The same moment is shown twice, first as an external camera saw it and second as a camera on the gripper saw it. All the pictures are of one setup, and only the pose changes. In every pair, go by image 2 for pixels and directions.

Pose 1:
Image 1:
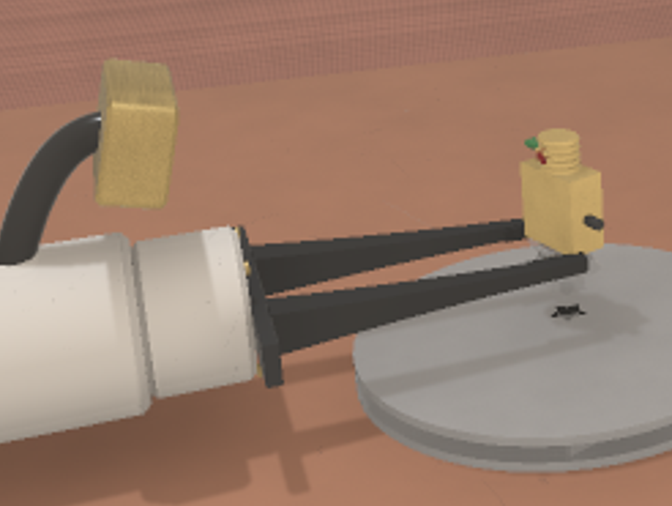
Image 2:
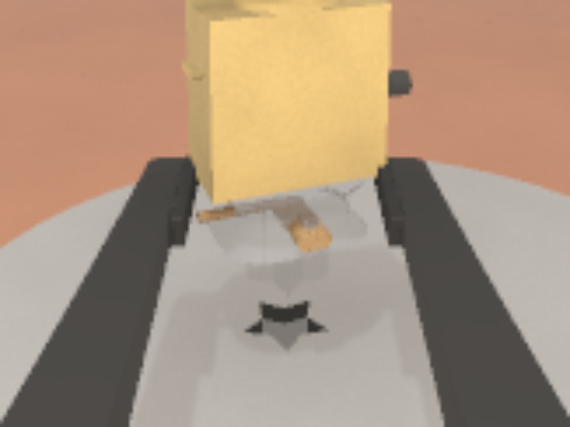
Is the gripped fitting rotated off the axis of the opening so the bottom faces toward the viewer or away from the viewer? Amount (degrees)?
0°
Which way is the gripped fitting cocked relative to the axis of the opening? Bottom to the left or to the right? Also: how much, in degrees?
0°
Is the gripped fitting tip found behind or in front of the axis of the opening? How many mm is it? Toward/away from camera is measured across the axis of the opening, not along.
0.0 mm
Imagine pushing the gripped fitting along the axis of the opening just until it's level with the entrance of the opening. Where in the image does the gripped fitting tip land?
(286, 322)

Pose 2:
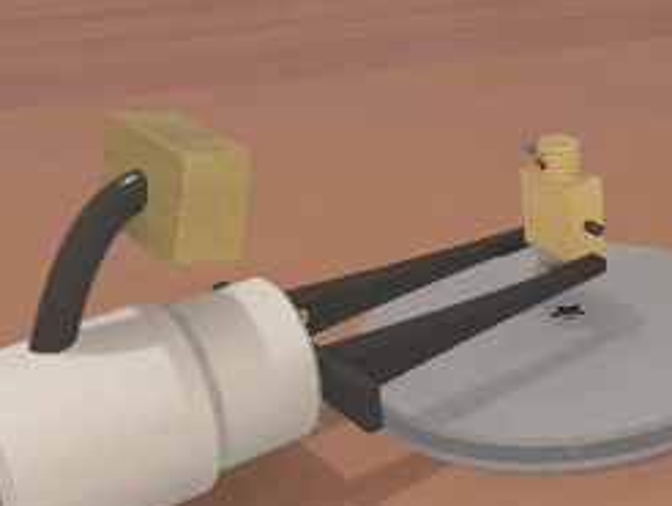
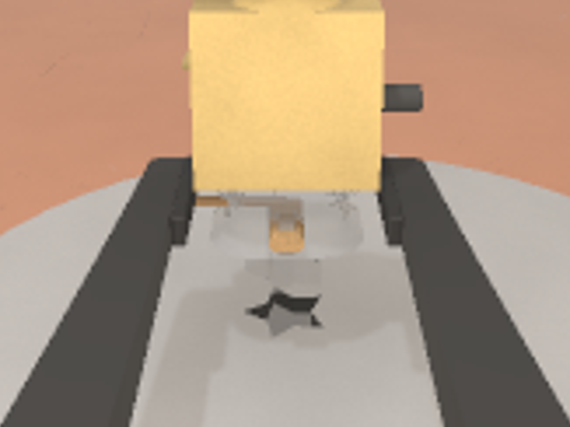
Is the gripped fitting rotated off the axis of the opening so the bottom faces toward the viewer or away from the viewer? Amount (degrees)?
0°
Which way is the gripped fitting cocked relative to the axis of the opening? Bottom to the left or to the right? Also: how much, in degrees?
0°
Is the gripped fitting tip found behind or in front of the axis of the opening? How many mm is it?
0.0 mm
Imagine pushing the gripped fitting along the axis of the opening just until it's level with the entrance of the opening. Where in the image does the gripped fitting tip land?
(286, 311)

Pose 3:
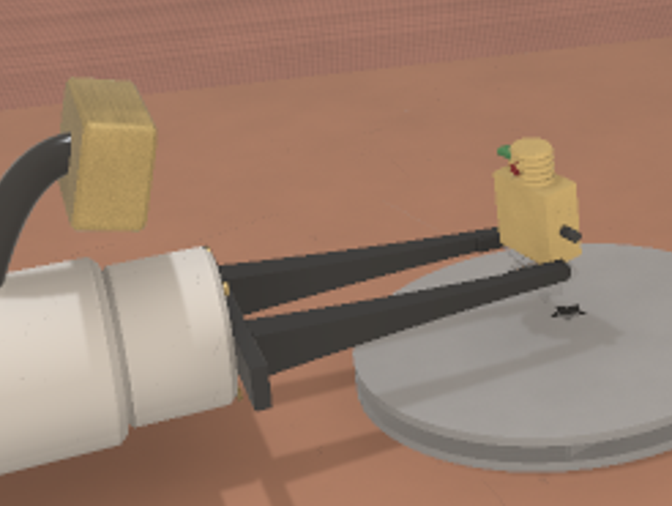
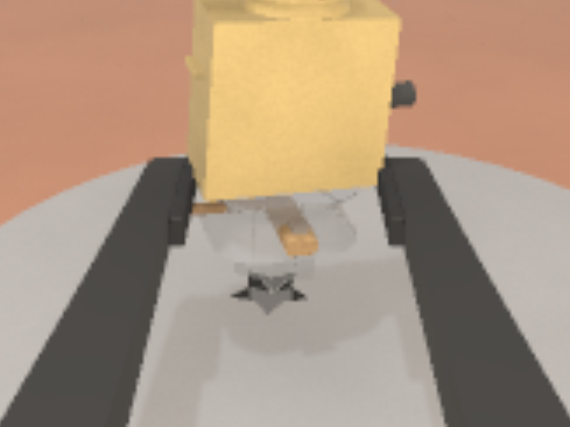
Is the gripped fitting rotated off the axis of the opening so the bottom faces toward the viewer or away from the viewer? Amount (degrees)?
3° away
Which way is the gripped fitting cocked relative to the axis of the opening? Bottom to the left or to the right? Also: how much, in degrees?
4° left
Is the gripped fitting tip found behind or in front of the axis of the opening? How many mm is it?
9.9 mm in front
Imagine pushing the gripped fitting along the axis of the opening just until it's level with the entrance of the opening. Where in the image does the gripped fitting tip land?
(273, 320)
